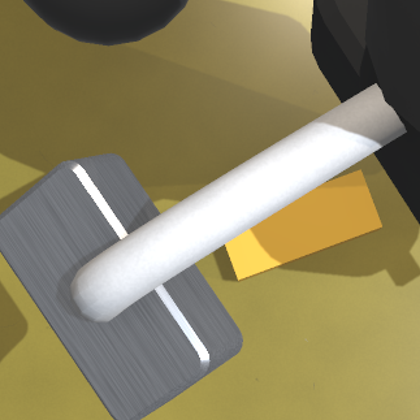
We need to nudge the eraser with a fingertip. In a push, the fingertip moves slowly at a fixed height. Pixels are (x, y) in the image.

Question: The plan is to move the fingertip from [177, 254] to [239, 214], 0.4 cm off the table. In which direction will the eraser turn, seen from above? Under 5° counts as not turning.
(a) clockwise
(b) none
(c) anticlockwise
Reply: a
